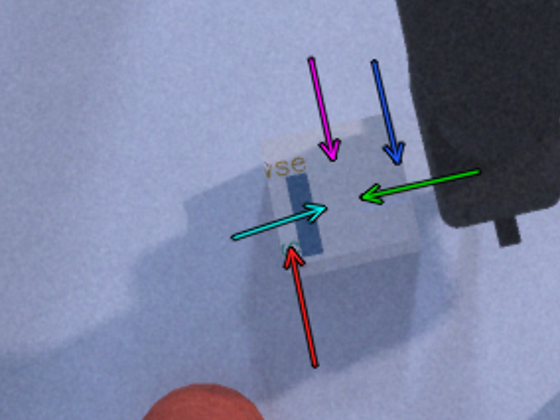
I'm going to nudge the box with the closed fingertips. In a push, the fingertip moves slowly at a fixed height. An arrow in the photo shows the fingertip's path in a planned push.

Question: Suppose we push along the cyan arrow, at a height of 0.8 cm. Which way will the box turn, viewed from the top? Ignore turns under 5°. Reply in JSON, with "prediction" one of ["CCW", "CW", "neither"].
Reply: {"prediction": "neither"}
